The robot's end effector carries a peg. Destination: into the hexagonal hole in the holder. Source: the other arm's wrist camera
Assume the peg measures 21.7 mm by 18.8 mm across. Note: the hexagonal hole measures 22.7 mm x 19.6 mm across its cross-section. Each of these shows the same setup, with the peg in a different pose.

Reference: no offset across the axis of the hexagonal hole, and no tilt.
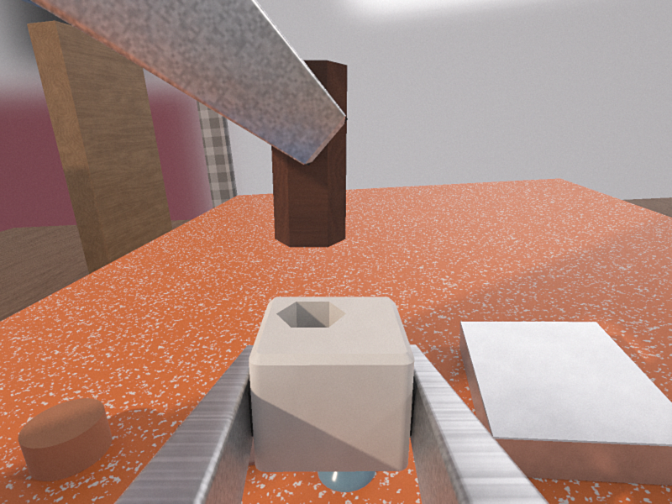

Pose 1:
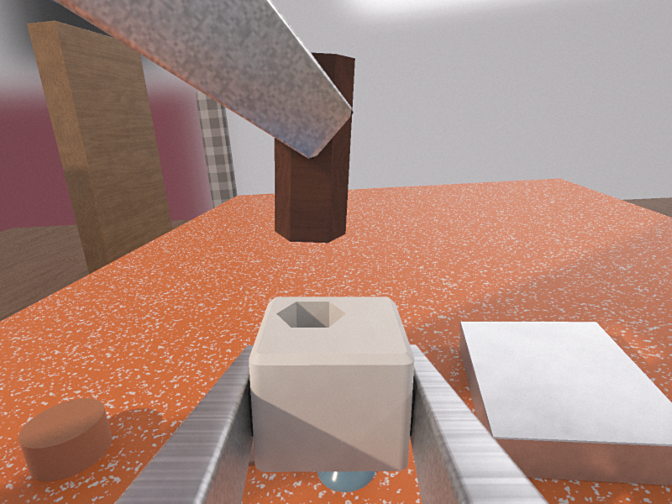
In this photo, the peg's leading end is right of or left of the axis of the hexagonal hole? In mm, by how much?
0 mm
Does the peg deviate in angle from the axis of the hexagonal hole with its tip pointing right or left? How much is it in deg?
2° left
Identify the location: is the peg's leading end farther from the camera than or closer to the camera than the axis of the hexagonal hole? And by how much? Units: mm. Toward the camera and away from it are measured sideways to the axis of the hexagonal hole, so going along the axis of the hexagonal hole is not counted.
0 mm

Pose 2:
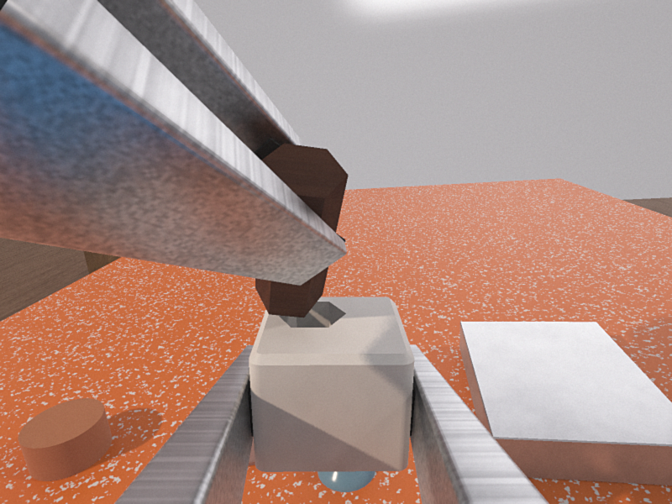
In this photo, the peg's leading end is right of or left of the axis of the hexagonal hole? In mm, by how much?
7 mm left
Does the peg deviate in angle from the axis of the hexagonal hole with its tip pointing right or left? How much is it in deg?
6° left
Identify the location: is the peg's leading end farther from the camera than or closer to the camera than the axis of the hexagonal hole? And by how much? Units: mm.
2 mm farther

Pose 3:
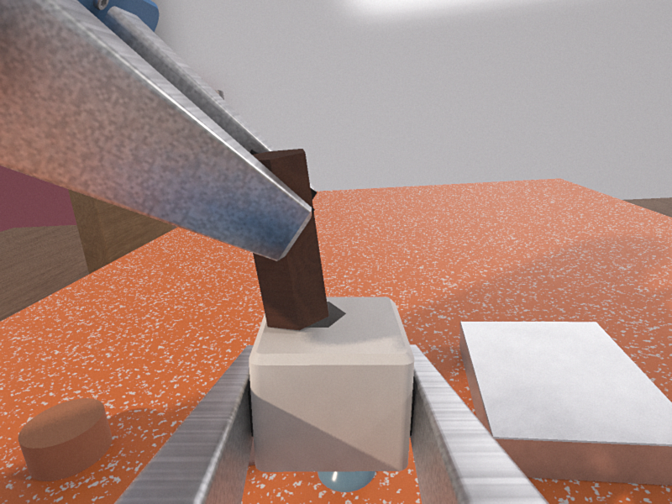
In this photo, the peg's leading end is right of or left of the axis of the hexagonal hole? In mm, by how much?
4 mm left
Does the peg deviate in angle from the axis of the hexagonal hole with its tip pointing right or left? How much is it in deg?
7° right
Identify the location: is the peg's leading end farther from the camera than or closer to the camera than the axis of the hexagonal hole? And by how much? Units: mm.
3 mm closer

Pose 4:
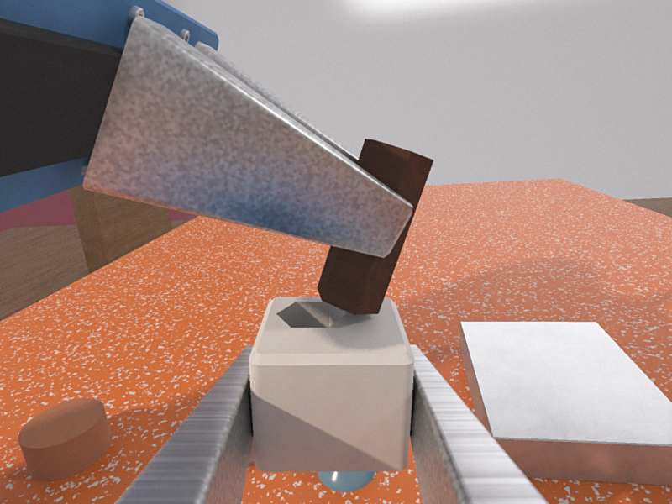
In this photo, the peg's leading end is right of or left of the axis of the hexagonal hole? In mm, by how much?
11 mm right
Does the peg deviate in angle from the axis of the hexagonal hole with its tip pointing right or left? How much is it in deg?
18° left
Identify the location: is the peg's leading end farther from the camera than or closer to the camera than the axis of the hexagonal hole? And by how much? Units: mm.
1 mm closer
